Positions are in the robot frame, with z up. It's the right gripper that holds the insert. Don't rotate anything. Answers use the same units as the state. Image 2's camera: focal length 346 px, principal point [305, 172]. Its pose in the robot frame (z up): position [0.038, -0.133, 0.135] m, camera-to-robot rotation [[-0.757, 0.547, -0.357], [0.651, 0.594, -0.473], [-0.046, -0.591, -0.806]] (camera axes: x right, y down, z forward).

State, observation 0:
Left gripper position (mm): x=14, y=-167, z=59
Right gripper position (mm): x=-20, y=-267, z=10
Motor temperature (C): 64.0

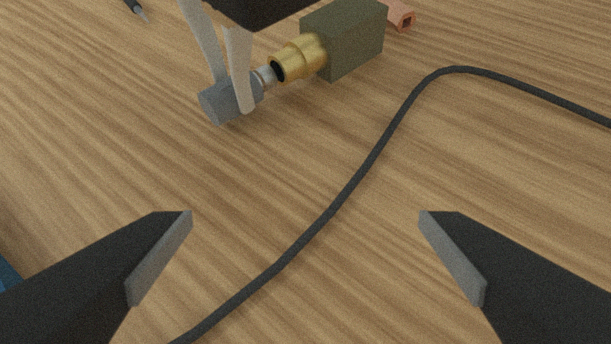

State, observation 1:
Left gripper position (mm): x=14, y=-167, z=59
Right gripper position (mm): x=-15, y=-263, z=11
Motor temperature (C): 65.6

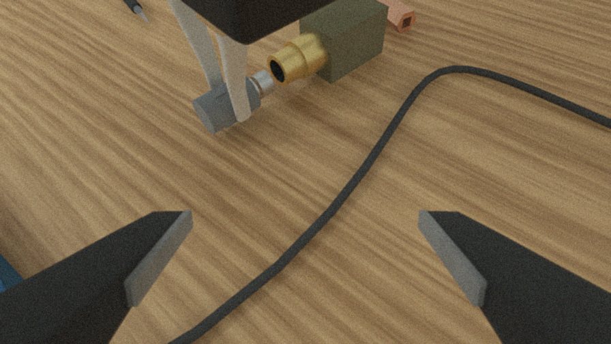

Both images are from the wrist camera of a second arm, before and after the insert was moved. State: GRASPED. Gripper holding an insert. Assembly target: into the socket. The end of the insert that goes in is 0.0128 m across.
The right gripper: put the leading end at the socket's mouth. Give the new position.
x=-22, y=-264, z=13

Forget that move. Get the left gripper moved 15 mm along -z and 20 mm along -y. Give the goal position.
x=14, y=-187, z=44
